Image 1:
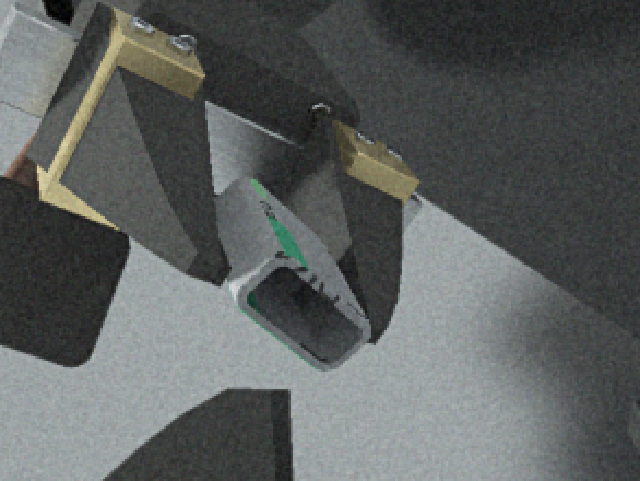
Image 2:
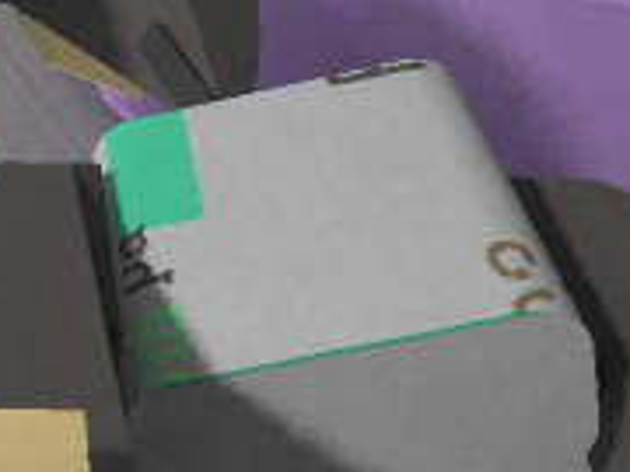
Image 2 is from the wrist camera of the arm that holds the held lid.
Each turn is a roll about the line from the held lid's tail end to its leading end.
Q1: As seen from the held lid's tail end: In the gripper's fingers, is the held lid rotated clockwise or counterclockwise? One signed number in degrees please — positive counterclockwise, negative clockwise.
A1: 17

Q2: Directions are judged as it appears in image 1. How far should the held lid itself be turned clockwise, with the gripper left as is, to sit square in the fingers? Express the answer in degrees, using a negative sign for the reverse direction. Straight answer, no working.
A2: -17

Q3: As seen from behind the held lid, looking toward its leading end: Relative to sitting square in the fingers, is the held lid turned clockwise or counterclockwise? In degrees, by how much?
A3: counterclockwise, 17°

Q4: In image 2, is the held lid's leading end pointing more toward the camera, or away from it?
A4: away
